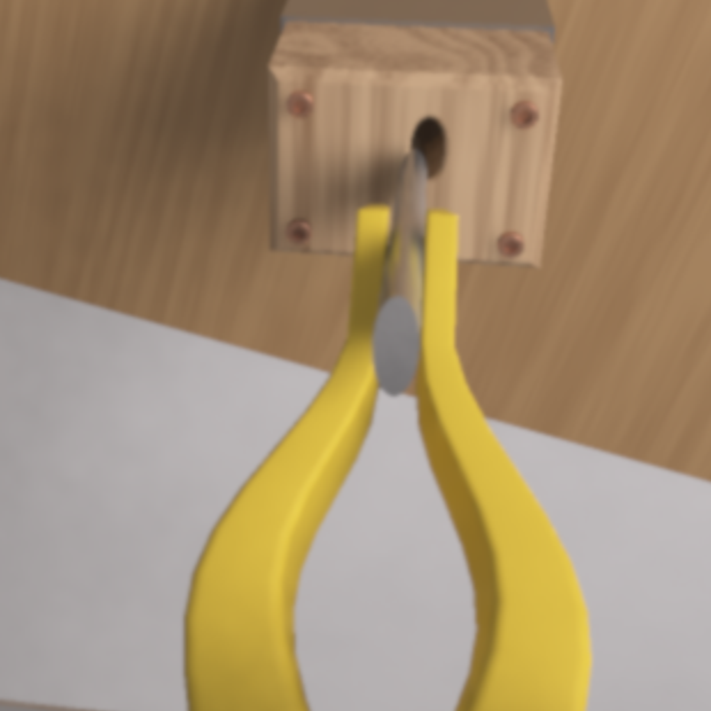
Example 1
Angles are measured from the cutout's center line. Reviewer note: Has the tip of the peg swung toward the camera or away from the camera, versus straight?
The tip has swung 14° away from the camera.
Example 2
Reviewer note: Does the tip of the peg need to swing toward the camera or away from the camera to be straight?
The tip needs to swing 14° toward the camera.
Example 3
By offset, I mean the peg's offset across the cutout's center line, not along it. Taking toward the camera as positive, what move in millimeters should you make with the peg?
3.8 mm
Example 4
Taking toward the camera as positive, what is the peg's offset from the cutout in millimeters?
-3.8 mm
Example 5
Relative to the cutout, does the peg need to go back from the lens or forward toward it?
Forward toward the lens, 3.8 mm.
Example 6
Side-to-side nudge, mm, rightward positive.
2.2 mm
